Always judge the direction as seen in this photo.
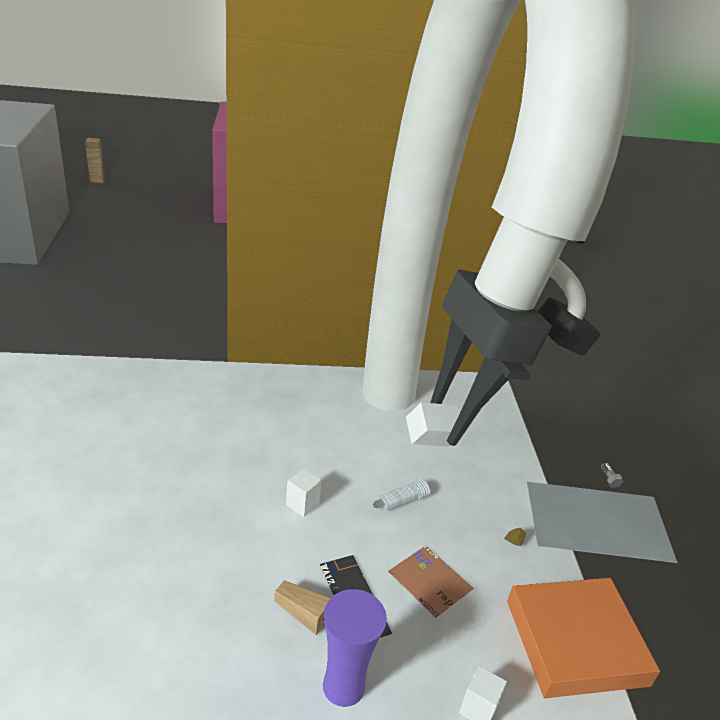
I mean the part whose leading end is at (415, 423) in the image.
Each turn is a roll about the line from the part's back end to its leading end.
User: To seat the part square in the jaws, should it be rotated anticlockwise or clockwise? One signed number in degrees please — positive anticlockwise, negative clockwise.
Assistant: 25.1
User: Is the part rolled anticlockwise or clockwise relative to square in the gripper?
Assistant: clockwise
